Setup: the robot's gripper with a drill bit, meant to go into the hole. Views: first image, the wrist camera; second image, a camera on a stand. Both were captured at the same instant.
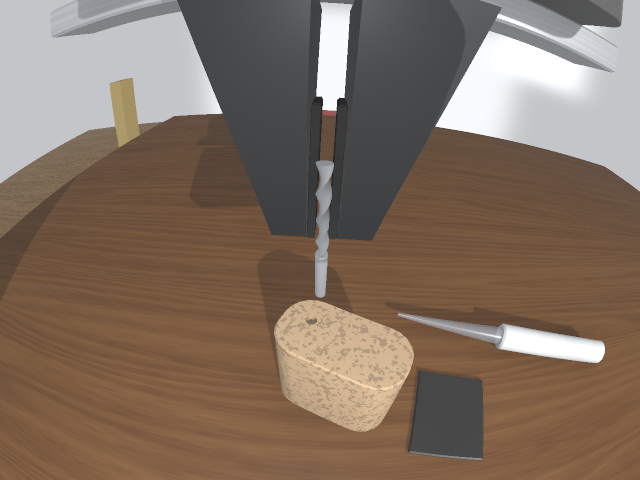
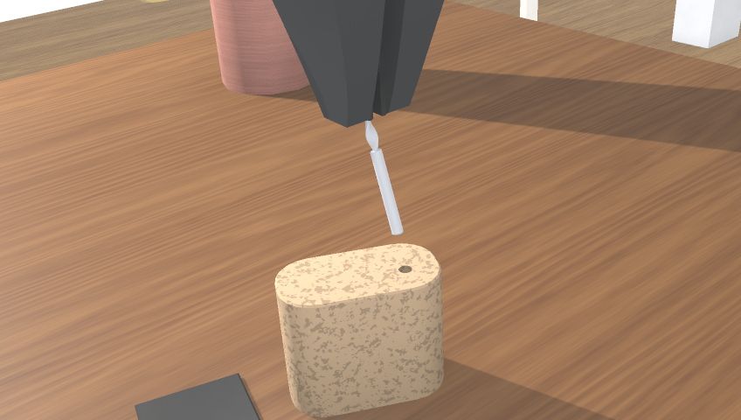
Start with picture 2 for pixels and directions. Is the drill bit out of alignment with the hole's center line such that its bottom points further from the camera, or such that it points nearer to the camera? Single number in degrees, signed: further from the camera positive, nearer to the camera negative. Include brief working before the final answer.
If it were straight, the drill bit would be seen about 60° from end-on
It's seen about 77° from end-on
Its rear end leans 77 - 60 = 17° further from the camera, so its bottom points nearer to the camera
Answer: -17

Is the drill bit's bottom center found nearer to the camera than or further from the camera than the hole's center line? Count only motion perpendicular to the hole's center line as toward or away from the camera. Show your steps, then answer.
Picture 2: bottom at (398, 233), hole at (405, 269)
Picture 1: bottom at (320, 293), hole at (311, 320)
Let g be the gap along the axis, d the offset away from picture 2's camera, and s the offset to the right in picture 2
s ≈ -1.5 mm
In picture 2 it looks 9.4 mm out along the axis: 0.84 g + 0.54 d = 9.4
In picture 1 it looks 8.2 mm out along the axis: 0.64 g - 0.59 d + 0.5 s = 8.2
Solving: g = 12.3 mm, d = -1.8 mm
Answer: nearer

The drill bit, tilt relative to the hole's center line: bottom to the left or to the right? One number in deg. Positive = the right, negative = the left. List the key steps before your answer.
Bottom at (398, 233)
20 mm back along its center line: (378, 160)
If it were straight, that would be at (394, 164)
The difference has a component of 16.3 px to the left
At about 3.94 px/mm, that's 16.3 / 3.94 = 4.1 mm
Its rear end leans asin(4.1 / 20) = 12° that way, so its bottom points to the right
Answer: 12
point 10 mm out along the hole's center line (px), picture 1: (312, 299)
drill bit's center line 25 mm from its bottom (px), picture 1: (321, 248)
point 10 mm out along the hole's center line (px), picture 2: (403, 237)
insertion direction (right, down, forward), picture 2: [0.06, 0.87, 0.48]
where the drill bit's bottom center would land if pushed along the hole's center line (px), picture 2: (400, 273)
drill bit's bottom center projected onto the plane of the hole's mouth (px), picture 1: (318, 319)

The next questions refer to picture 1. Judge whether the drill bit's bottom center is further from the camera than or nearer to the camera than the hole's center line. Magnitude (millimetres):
0.5 mm further

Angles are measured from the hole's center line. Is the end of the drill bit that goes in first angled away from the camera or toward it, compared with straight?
away

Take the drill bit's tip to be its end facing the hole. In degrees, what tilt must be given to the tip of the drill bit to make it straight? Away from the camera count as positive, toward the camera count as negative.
-20°
